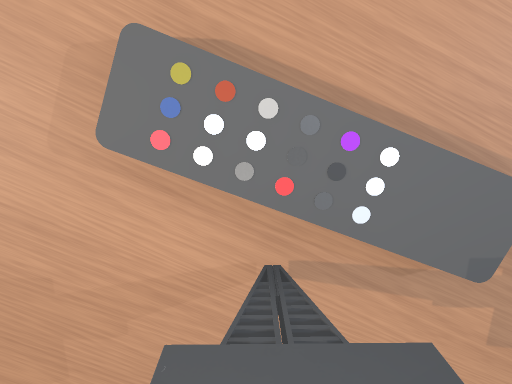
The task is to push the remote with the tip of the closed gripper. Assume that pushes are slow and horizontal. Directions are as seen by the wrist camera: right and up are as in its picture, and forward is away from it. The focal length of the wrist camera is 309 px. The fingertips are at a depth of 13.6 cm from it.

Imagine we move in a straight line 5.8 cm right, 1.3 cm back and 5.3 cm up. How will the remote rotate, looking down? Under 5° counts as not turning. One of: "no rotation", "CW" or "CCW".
CCW

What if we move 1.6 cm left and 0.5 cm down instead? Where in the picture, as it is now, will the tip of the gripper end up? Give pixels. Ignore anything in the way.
(235, 284)
